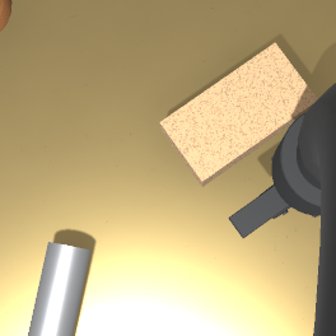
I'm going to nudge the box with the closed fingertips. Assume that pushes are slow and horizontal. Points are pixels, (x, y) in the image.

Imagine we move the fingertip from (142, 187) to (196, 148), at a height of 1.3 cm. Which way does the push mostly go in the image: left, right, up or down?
right

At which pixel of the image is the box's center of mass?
(238, 116)

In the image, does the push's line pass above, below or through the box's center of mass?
Through it

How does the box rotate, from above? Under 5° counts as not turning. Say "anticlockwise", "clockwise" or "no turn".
no turn
